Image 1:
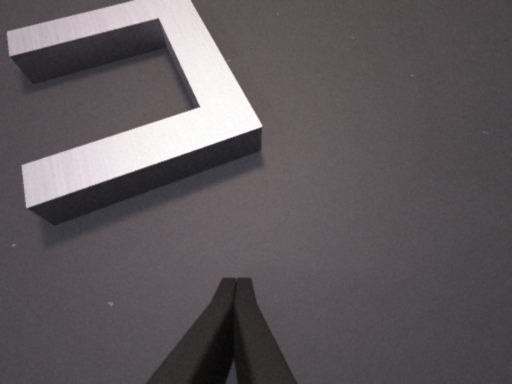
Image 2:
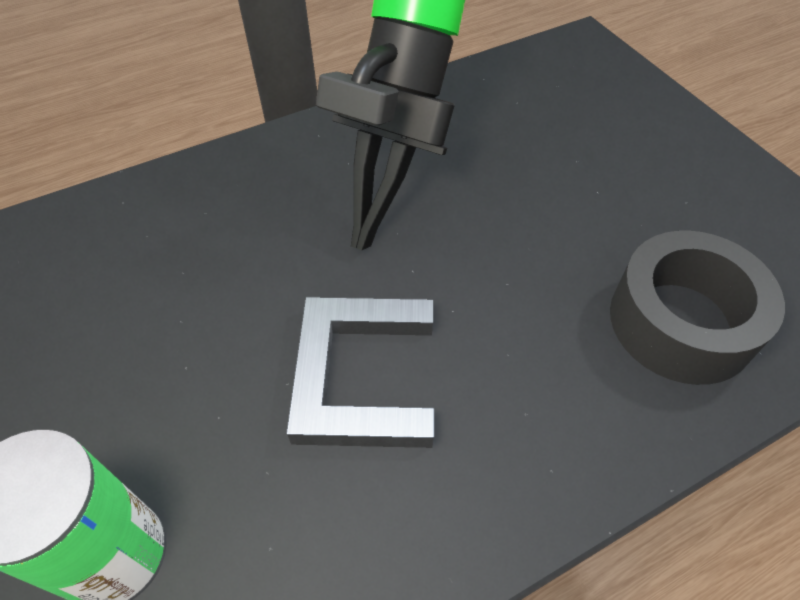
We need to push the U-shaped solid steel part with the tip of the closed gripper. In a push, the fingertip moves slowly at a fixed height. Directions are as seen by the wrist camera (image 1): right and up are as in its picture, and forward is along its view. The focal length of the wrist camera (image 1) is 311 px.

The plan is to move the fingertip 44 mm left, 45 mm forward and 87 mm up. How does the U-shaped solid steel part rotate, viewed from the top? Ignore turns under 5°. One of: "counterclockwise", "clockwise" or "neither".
neither
